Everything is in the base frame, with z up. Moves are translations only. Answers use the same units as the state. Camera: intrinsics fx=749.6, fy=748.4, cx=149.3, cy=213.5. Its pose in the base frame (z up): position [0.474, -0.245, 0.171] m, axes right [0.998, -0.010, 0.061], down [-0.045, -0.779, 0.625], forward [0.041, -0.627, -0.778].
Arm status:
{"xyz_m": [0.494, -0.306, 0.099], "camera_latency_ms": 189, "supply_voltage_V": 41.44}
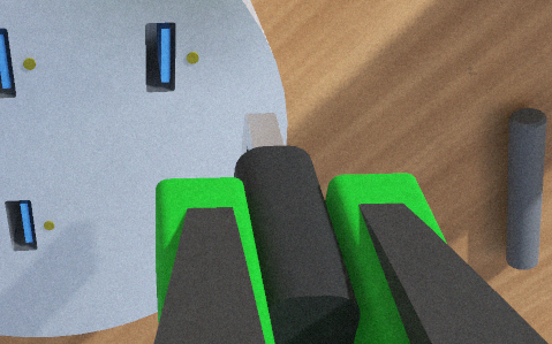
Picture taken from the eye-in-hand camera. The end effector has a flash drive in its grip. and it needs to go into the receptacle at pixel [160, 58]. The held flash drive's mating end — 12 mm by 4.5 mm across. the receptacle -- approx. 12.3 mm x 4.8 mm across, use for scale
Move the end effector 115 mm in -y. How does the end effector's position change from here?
[0.000, -0.115, 0.000]
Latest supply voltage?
41.44 V
